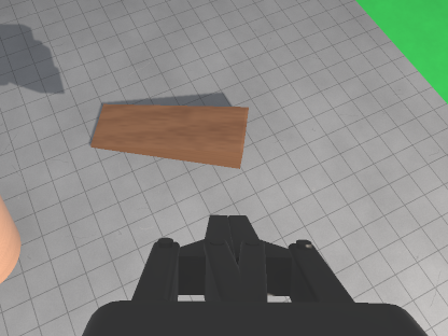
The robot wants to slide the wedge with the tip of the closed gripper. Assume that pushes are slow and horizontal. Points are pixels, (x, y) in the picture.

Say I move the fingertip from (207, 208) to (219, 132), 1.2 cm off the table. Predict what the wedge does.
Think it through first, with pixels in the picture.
In the picture, it goes mostly up.
The center of mass is at (188, 133).
The push's line passes right of the center of mass.
Pushing up, right of the center of mass, turns it counterclockwise.
Answer: It slides, and turns counterclockwise by about 20° (seen from above).
